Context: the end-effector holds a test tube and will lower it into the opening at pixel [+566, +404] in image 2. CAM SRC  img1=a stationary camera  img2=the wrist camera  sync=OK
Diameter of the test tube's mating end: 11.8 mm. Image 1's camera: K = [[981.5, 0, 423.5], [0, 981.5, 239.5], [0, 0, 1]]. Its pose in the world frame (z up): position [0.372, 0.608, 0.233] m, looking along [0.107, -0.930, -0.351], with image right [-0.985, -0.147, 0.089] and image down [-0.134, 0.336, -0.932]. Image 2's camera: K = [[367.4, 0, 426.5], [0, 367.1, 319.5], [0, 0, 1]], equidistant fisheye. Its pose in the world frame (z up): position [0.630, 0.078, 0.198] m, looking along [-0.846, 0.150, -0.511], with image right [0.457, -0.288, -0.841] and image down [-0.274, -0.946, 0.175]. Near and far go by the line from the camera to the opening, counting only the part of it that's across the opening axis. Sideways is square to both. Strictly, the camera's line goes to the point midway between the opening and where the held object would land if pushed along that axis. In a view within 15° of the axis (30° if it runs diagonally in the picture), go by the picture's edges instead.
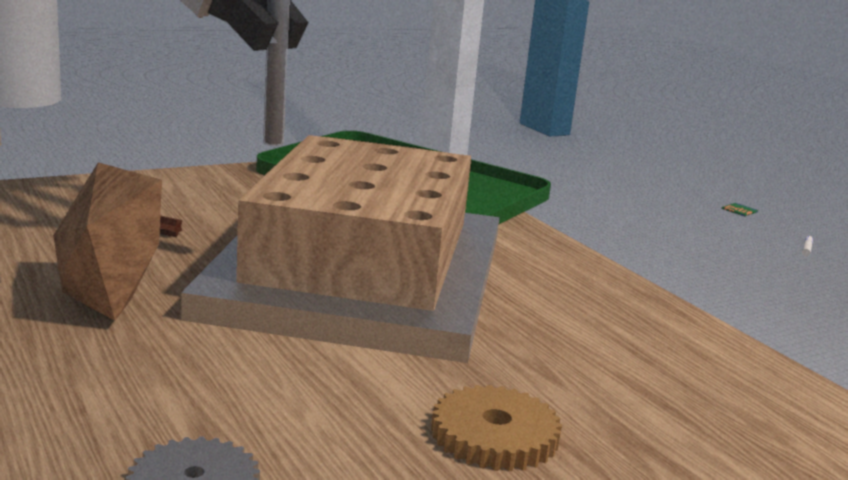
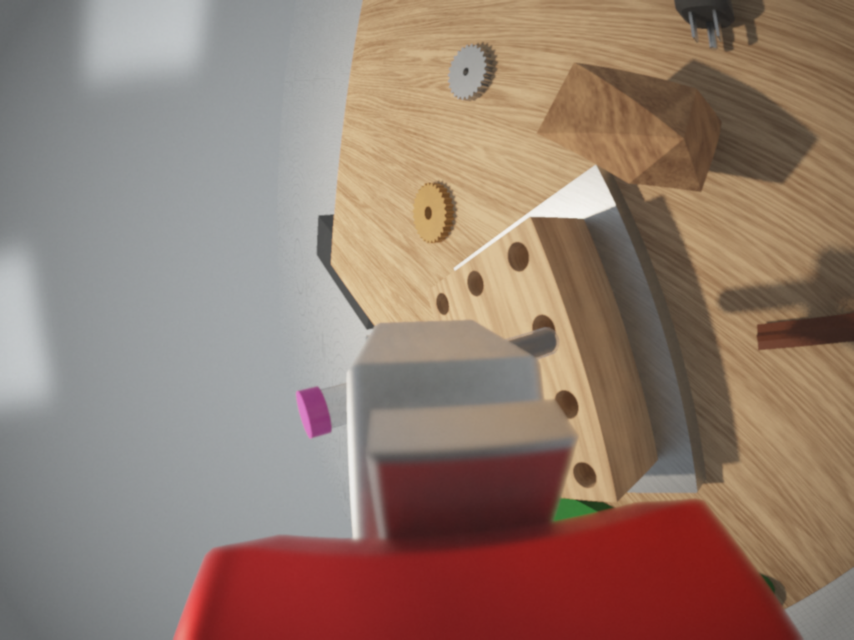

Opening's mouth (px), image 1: (313, 159)
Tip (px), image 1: (273, 143)
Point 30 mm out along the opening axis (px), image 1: (315, 111)
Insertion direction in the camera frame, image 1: [-0.09, 0.93, 0.35]
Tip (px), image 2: (549, 340)
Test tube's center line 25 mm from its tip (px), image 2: (508, 354)
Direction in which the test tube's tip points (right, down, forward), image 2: [0.84, -0.17, 0.51]
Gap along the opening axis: 16.0 mm
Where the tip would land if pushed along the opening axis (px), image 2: (571, 332)
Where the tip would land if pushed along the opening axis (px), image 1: (272, 170)

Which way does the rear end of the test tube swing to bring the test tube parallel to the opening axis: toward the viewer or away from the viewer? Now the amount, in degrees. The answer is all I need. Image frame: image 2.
0 degrees

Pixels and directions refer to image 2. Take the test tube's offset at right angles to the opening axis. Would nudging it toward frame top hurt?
Yes

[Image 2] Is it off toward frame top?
Yes

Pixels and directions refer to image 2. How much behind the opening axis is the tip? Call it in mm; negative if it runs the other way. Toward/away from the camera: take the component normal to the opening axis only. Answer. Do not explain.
-20.6

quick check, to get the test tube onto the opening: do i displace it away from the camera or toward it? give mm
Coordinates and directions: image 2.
away from the camera, 20.6 mm
